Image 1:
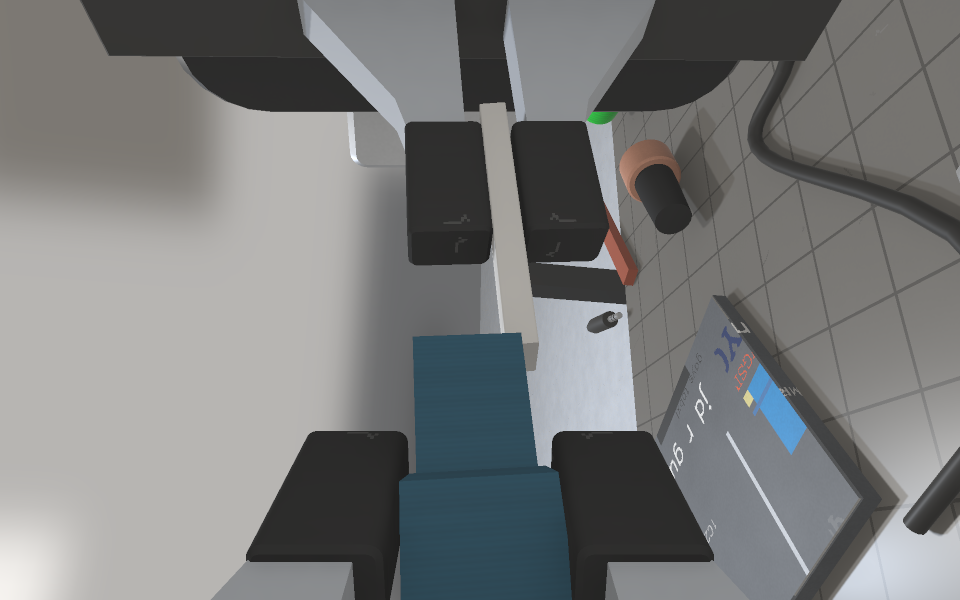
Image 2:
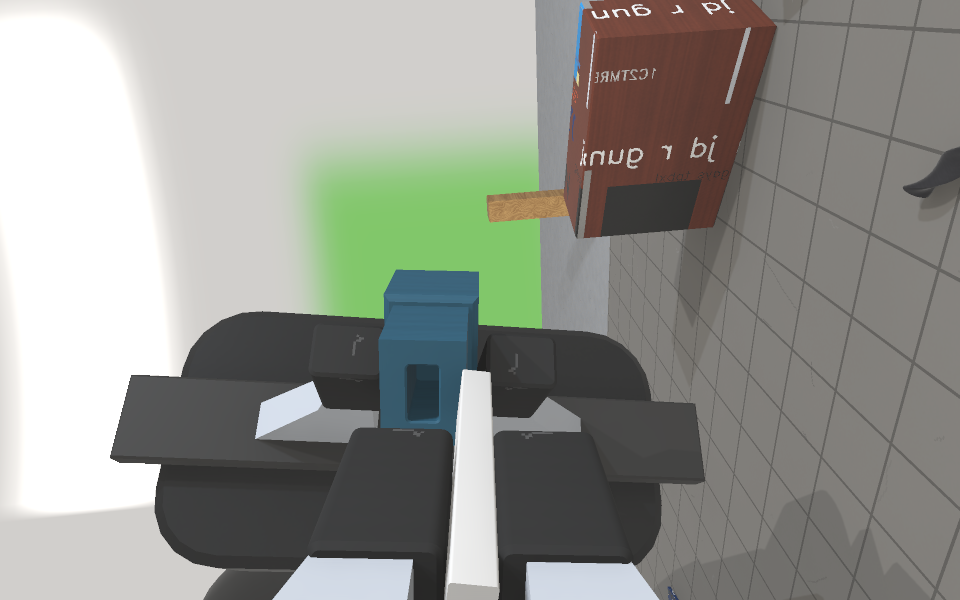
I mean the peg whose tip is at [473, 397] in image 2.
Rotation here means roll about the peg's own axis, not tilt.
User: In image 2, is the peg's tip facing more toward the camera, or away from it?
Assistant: Away
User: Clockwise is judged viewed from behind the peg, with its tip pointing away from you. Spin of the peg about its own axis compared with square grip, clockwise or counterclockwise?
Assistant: Clockwise
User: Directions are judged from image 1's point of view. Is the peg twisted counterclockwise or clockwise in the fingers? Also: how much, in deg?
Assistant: 5° counterclockwise
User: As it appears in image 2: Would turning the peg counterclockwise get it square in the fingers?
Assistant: Yes
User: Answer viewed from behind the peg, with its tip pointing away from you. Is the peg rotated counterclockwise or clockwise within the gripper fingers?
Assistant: Clockwise
